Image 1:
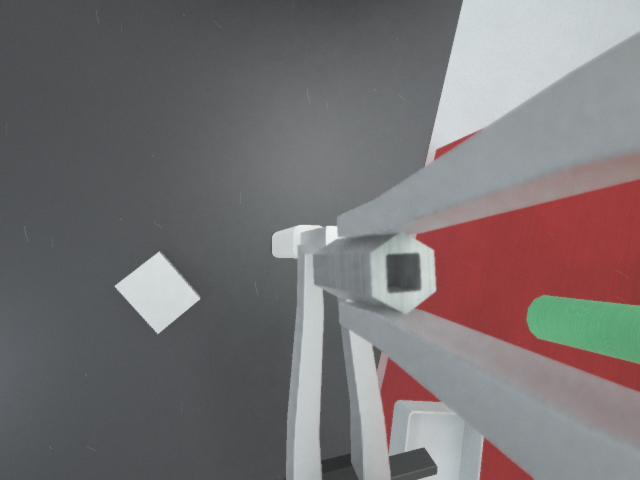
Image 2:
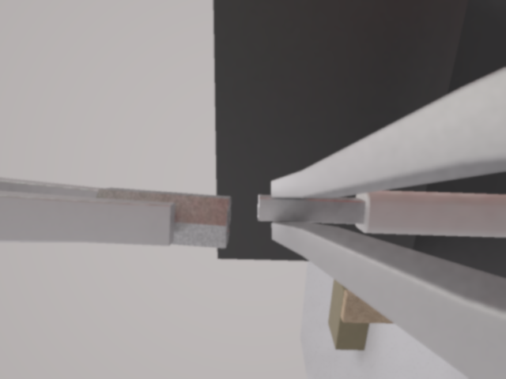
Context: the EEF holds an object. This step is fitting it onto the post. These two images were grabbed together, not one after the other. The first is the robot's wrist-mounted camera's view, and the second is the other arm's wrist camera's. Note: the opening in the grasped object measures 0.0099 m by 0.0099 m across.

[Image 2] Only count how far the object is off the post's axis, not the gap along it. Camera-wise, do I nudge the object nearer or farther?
farther

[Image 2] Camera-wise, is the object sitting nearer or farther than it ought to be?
nearer

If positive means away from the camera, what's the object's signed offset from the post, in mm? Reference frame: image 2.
-10 mm

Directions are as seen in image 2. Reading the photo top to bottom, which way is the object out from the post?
Toward the bottom

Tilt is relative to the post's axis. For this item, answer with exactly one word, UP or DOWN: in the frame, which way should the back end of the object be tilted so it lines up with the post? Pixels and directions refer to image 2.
DOWN

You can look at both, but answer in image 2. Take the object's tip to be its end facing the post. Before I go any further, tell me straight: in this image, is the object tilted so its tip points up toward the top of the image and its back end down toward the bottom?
No
